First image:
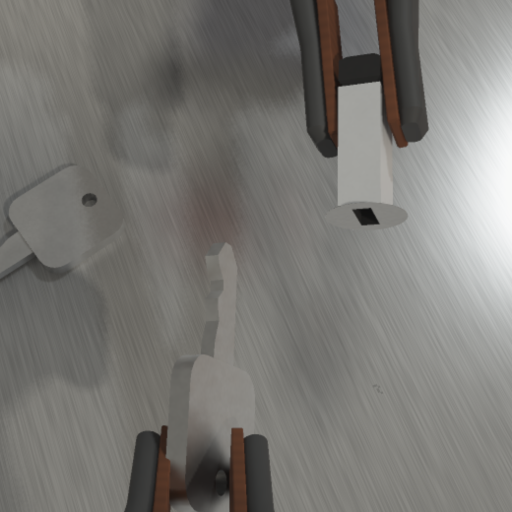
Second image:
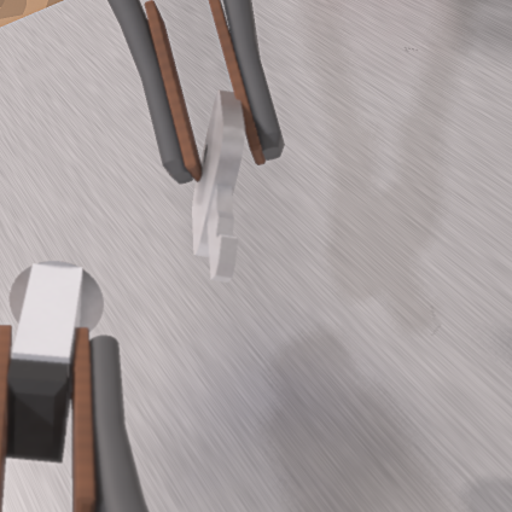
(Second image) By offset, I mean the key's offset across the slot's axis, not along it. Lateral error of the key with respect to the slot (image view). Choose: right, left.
Right
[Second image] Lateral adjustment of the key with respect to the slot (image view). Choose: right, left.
Left
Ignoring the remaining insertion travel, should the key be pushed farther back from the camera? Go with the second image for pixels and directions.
Yes.
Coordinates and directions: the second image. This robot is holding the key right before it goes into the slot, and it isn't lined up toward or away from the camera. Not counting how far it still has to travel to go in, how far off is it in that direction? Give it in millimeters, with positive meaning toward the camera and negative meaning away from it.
+4 mm
